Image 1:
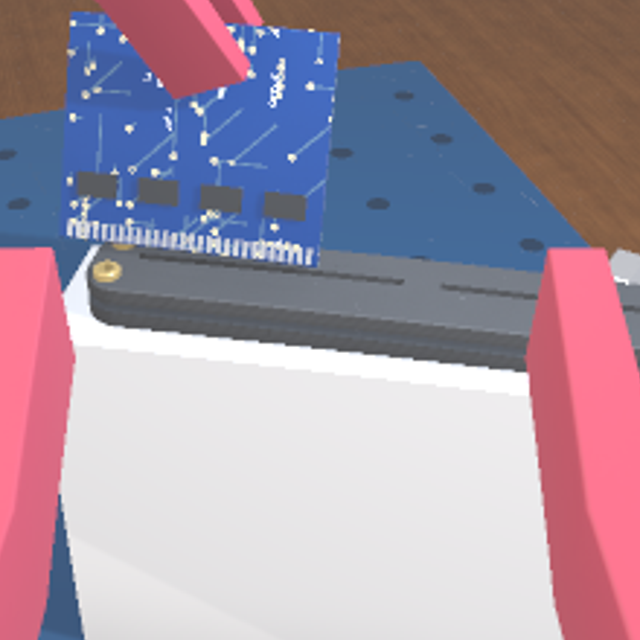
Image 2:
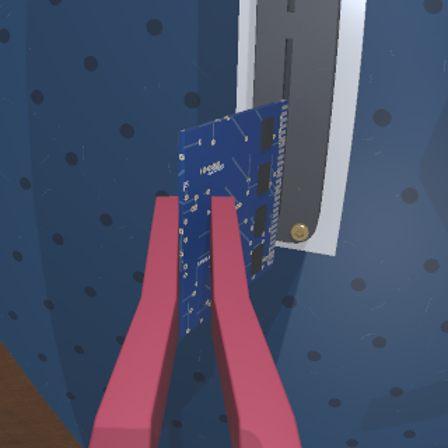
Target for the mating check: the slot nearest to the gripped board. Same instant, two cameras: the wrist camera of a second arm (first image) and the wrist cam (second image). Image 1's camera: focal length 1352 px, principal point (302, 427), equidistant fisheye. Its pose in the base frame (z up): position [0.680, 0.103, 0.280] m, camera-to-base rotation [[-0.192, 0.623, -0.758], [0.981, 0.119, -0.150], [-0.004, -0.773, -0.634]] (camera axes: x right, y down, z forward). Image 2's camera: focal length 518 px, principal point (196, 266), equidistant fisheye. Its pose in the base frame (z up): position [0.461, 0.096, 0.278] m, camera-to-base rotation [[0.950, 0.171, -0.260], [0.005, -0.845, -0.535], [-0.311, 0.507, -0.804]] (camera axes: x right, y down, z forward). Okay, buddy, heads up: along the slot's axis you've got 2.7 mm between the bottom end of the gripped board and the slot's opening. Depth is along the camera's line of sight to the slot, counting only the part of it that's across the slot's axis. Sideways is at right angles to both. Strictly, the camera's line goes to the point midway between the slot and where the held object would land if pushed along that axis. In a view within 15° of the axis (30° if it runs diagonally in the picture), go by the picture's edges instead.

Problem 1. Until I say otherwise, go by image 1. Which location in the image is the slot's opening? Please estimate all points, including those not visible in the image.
(268, 268)
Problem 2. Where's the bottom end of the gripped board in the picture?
(186, 250)
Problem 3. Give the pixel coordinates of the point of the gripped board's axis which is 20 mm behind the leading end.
(192, 160)
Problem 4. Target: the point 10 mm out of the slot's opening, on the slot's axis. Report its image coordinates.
(267, 229)
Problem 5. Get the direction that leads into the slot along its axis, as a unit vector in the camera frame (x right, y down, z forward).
[0.00, 0.77, 0.63]
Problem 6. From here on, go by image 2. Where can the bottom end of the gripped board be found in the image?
(278, 187)
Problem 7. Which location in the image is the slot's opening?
(283, 131)
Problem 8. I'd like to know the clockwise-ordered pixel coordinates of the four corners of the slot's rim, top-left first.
(285, 39), (292, 40), (280, 214), (273, 213)
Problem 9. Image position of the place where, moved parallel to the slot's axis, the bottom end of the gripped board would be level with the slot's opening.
(280, 184)
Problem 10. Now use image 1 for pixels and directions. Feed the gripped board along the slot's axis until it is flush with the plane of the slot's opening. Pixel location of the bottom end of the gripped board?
(186, 261)
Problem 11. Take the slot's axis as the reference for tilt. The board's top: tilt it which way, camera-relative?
Toward the camera.
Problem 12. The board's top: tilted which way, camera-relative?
Away from the camera.
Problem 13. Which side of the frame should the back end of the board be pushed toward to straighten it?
Left
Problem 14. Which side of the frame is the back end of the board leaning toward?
Right
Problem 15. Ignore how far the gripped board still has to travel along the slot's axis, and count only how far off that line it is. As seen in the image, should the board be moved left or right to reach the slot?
Right
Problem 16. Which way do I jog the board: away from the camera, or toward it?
toward
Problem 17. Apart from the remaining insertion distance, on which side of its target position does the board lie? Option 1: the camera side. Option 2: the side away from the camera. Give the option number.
2
